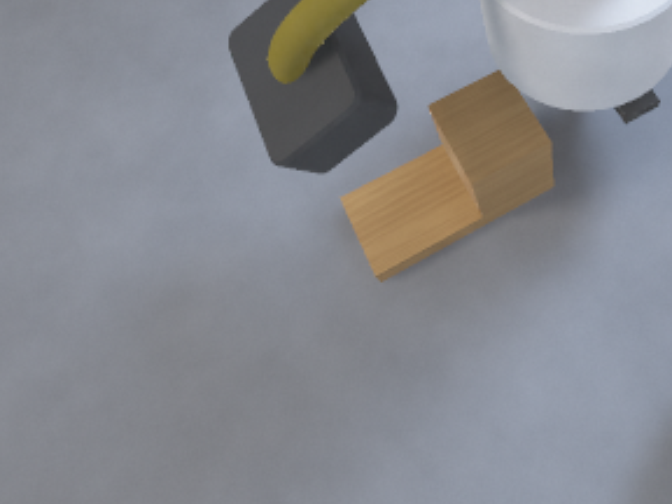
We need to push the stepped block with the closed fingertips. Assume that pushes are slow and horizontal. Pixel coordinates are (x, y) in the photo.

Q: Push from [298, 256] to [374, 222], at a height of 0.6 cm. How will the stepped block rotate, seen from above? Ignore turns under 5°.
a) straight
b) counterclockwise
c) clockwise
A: a
